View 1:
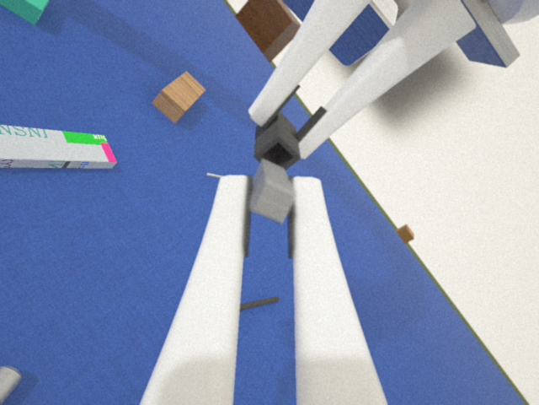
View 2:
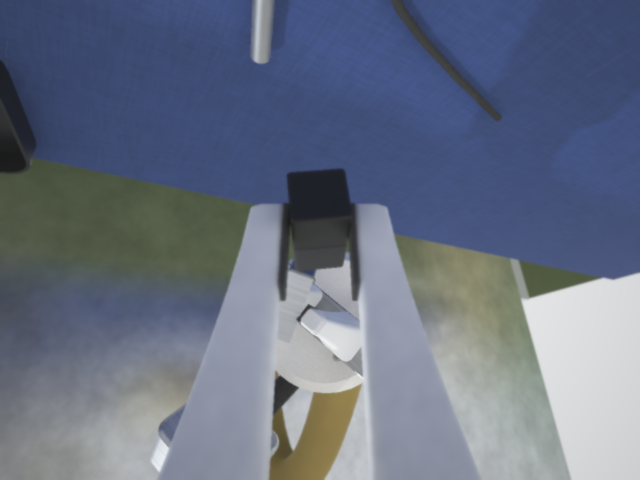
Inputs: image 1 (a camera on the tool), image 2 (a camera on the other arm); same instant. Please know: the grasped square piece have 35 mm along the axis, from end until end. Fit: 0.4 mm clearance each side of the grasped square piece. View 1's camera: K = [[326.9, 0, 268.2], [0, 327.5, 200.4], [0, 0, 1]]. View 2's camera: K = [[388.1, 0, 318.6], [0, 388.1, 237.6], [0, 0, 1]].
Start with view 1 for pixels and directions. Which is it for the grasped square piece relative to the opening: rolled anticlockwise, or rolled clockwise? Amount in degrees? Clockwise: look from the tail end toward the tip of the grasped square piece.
Anticlockwise, 22 degrees
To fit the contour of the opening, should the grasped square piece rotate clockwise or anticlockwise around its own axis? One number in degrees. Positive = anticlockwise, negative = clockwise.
-22
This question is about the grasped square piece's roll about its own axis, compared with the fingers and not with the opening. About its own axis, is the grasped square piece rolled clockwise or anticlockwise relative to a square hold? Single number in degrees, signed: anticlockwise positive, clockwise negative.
-24
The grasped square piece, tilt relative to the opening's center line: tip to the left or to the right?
Left
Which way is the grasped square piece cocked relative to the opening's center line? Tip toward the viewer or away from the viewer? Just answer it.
Away
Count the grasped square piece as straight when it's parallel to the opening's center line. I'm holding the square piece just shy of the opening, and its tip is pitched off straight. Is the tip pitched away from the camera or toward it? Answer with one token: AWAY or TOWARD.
AWAY
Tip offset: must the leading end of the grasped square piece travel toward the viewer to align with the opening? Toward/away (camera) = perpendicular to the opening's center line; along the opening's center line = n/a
No
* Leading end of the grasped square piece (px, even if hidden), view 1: [268, 173]
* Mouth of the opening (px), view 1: [277, 157]
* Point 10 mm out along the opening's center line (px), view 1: [278, 173]
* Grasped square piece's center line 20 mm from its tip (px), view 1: [270, 187]
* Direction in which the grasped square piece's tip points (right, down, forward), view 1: [-0.03, -0.25, 0.97]
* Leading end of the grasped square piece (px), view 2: [304, 264]
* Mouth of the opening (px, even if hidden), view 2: [317, 248]
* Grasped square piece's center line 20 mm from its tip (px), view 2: [291, 306]
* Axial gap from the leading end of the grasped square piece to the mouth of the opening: 12.8 mm
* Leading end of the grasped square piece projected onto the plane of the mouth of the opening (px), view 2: [304, 244]
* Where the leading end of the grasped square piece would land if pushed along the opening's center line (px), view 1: [268, 153]
